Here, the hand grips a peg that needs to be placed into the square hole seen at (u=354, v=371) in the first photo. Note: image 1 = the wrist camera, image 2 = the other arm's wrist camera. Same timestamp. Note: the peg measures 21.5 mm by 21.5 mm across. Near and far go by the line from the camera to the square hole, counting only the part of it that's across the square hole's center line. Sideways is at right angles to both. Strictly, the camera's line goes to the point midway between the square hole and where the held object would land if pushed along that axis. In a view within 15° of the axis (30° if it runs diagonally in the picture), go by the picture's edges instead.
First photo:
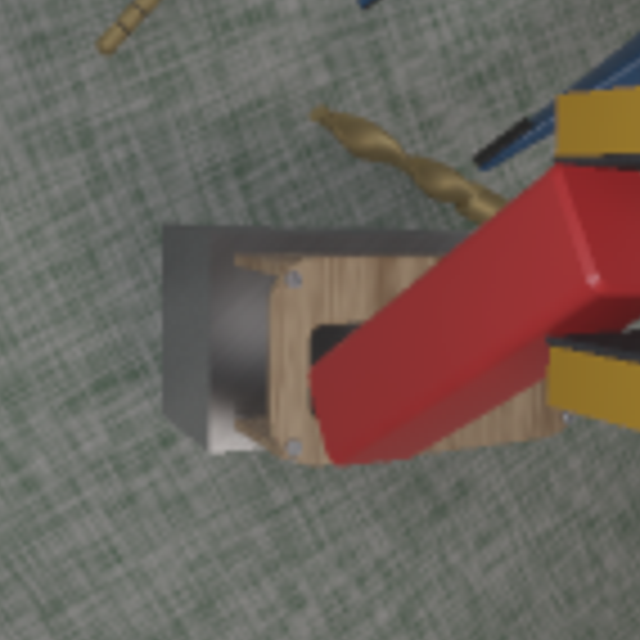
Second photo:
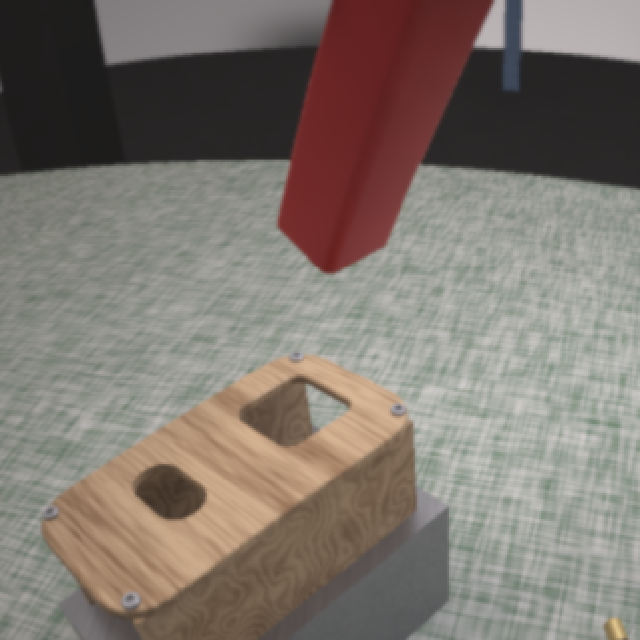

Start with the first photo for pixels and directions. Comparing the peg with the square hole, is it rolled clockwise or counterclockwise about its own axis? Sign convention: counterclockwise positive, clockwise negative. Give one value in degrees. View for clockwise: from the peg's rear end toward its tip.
-0.5
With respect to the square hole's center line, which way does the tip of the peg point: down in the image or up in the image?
down
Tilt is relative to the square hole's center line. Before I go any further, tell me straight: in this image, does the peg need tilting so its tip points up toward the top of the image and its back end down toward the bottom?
Yes
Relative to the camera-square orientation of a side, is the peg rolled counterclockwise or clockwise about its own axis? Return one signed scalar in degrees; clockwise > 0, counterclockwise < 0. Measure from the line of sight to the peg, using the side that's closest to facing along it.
+25.6
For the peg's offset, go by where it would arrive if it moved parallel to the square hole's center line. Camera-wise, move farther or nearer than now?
Farther
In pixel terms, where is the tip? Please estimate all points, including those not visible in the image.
(359, 414)
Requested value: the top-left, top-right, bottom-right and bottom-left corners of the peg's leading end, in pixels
(308, 372), (387, 368), (410, 454), (330, 462)
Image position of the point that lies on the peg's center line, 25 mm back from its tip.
(422, 370)
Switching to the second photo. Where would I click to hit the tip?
(331, 234)
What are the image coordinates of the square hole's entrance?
(293, 408)
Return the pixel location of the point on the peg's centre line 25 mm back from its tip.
(353, 165)
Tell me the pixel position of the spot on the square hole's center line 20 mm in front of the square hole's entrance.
(282, 346)
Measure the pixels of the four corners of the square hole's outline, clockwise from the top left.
(231, 413), (298, 372), (356, 404), (288, 449)
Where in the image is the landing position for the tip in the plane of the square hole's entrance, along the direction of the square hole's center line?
(345, 373)
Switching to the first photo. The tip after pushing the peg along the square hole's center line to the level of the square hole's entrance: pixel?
(279, 378)
